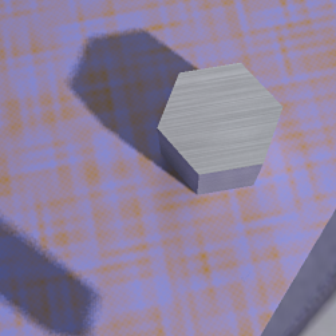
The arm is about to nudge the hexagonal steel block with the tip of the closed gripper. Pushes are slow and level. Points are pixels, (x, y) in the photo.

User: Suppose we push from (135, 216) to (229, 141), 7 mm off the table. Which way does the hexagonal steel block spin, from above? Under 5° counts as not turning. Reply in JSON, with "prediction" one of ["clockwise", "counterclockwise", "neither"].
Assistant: {"prediction": "counterclockwise"}
